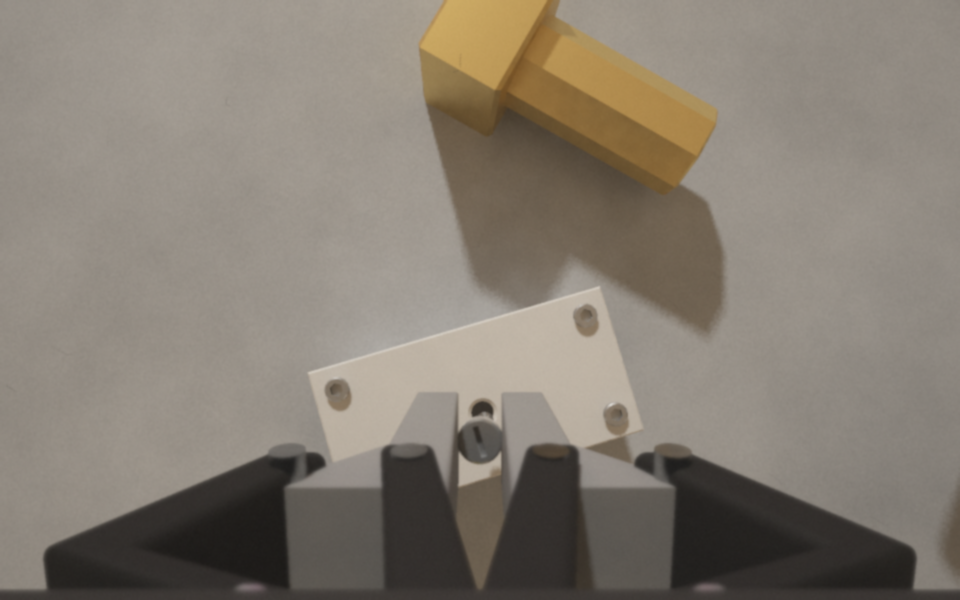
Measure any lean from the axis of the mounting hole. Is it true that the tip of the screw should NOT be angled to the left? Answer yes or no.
no

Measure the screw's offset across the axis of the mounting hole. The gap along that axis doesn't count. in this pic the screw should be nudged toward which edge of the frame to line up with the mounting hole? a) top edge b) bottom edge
a

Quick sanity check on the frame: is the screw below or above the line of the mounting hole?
Below

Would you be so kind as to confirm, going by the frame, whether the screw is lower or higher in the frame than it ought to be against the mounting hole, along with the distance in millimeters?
Lower, 0.9 mm
